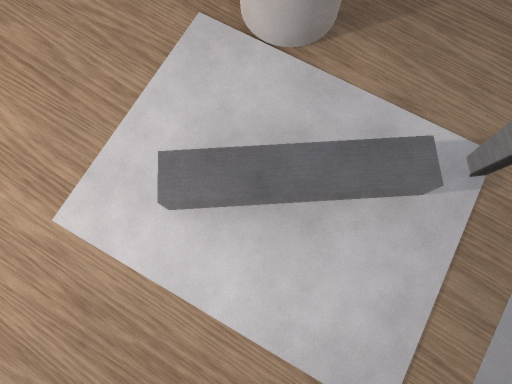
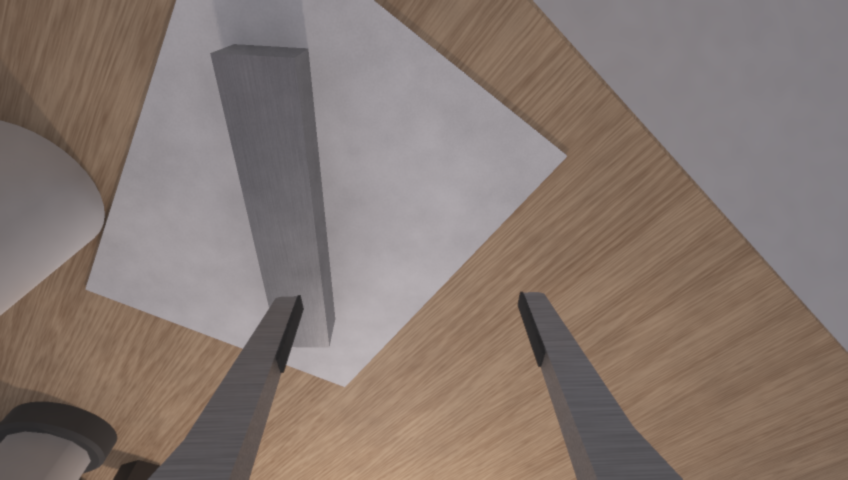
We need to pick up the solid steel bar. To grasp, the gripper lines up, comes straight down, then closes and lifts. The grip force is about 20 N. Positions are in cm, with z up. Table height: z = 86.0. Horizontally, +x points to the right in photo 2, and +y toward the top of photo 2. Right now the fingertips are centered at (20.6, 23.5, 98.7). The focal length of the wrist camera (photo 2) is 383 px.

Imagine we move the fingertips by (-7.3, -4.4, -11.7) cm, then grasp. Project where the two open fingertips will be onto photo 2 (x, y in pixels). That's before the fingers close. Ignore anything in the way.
(237, 223) and (343, 222)

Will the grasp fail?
No

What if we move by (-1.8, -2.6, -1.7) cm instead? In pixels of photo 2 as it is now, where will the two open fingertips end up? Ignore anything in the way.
(276, 322) and (450, 318)

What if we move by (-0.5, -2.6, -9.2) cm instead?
(340, 216) and (460, 215)

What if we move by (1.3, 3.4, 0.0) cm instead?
(330, 198) and (588, 196)

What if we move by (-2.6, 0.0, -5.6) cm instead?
(269, 208) and (424, 207)
